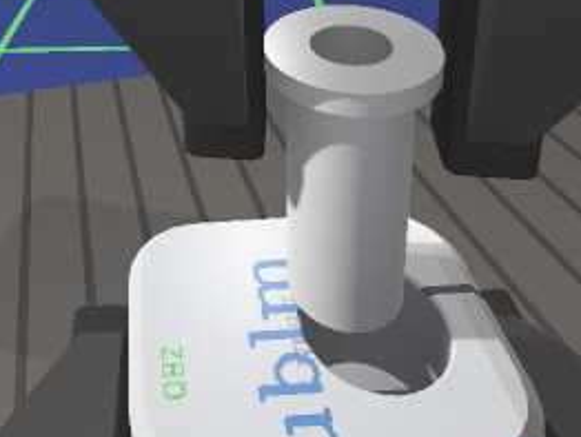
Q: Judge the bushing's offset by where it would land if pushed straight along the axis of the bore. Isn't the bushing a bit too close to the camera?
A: No
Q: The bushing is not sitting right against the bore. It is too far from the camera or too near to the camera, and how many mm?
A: Too far from the camera, by 2.9 mm.
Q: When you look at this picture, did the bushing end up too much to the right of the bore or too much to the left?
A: left
